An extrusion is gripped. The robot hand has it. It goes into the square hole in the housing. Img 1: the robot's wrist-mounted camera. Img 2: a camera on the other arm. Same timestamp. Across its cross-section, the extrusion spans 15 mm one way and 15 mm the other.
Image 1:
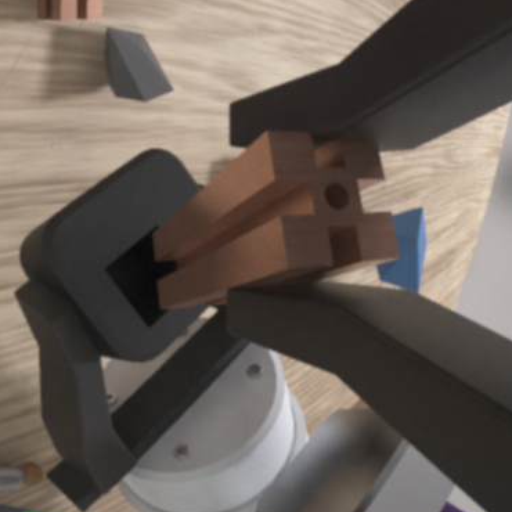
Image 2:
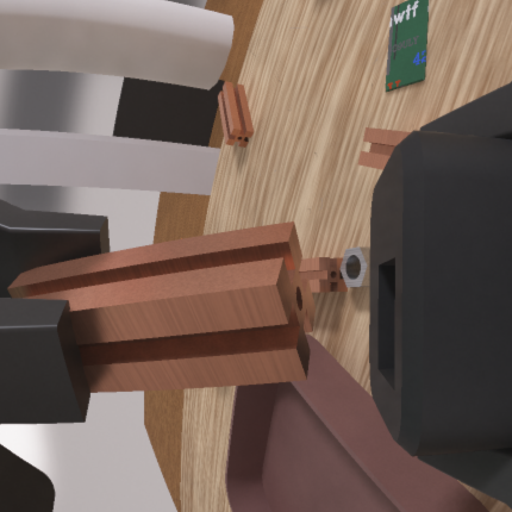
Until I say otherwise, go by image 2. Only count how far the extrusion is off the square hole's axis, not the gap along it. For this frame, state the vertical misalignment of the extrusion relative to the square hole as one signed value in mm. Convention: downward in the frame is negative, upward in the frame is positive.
+2.9 mm

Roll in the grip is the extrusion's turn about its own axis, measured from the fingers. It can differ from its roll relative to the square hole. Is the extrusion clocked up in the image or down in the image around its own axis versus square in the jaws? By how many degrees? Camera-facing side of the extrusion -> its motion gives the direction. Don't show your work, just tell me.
up, 2.7°

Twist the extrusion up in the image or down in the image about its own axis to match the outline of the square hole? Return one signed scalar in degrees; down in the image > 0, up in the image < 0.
-35.5

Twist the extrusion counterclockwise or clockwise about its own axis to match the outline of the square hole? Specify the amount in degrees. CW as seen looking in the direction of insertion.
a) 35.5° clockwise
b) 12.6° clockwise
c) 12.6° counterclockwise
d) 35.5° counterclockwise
d

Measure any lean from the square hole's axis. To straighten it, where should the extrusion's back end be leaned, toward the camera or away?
It should be leaned toward the camera.

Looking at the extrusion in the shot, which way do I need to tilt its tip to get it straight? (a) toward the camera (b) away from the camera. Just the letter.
b

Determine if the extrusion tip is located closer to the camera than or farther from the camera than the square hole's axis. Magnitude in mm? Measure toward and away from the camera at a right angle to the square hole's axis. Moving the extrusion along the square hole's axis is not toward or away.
closer, 1.7 mm

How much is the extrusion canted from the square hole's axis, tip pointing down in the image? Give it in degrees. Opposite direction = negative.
-6.7
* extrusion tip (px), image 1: (193, 268)
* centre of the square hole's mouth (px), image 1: (153, 276)
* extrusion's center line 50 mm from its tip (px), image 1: (329, 200)
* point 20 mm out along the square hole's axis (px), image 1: (200, 267)
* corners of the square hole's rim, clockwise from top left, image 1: (103, 269), (157, 224), (198, 282), (149, 328)
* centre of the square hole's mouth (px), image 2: (385, 320)
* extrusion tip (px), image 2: (299, 298)
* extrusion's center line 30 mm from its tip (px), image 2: (112, 320)
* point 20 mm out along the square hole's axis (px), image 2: (238, 319)
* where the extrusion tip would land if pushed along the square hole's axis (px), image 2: (387, 299)
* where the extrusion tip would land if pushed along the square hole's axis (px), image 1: (166, 273)

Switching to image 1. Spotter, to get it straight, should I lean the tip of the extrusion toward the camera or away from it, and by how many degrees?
Toward the camera, 11.0°

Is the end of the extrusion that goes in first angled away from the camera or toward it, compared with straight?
away
